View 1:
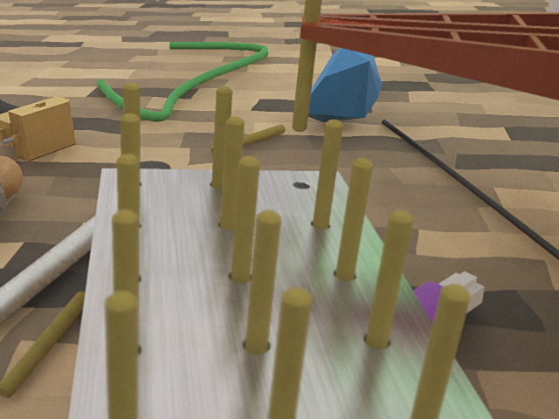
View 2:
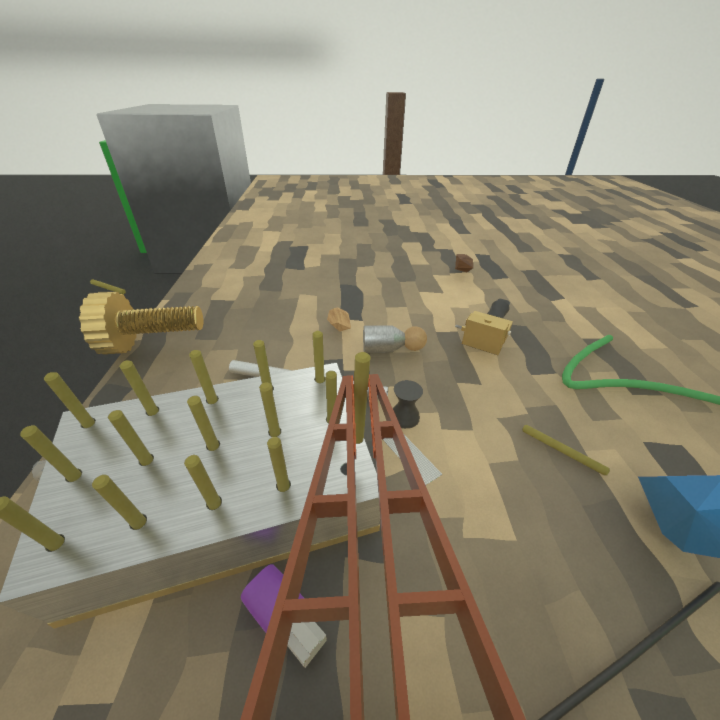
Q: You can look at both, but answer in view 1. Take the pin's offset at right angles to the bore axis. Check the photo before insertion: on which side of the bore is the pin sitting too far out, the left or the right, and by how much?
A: The left, 3.1 mm
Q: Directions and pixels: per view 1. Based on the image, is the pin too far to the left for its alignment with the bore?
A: Yes
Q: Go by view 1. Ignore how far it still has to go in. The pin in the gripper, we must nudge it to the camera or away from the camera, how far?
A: To the camera, 4.2 mm.
